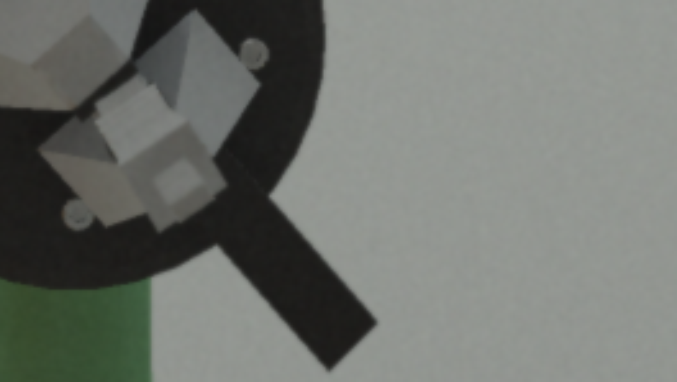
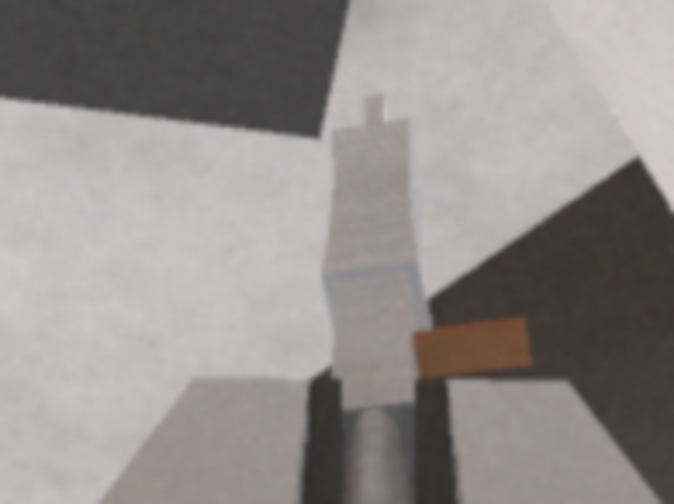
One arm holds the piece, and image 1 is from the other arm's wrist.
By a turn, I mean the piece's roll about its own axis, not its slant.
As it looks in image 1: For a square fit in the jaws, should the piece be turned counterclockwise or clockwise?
Counterclockwise
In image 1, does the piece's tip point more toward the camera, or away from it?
Toward
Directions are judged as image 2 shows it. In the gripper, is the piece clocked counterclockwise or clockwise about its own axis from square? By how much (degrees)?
10° counterclockwise
